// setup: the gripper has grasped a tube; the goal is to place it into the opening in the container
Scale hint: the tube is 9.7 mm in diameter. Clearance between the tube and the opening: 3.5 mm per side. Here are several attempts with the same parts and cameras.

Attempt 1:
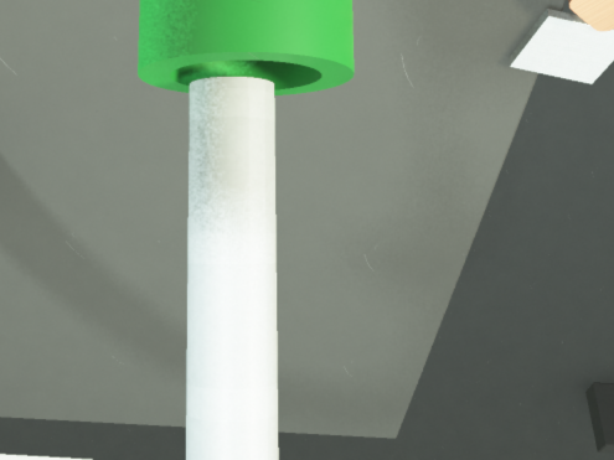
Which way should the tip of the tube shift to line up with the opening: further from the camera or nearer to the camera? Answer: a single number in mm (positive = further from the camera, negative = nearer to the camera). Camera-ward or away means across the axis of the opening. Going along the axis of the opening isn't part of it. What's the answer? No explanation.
-3.7
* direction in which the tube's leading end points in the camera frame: [0.00, -0.98, 0.19]

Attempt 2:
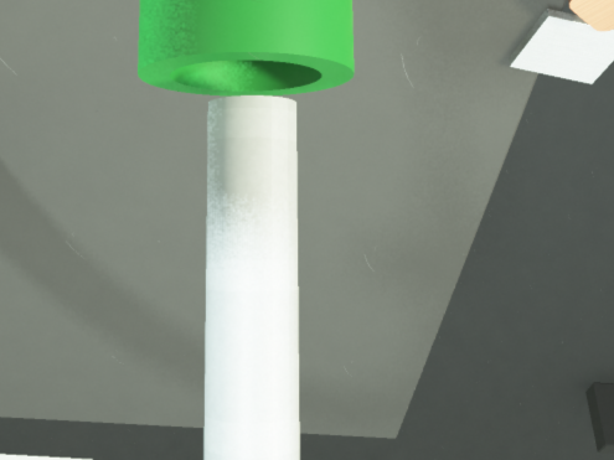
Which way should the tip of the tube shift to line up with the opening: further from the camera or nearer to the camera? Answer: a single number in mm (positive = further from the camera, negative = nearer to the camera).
-0.6
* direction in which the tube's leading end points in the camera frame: [0.00, -0.98, 0.19]

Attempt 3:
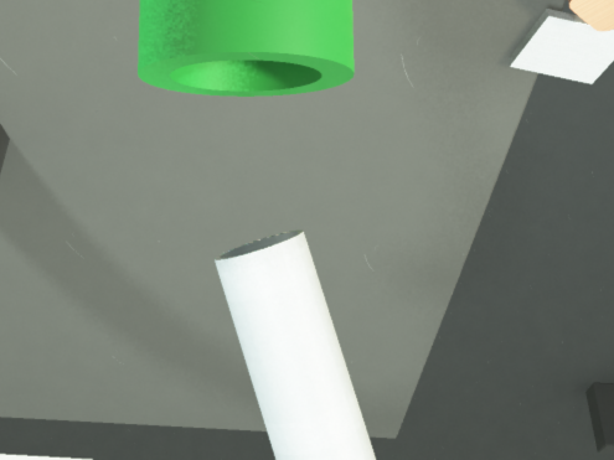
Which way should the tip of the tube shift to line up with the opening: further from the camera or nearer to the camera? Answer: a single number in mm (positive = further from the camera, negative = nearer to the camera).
1.3
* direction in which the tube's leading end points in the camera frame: [-0.30, -0.95, 0.08]
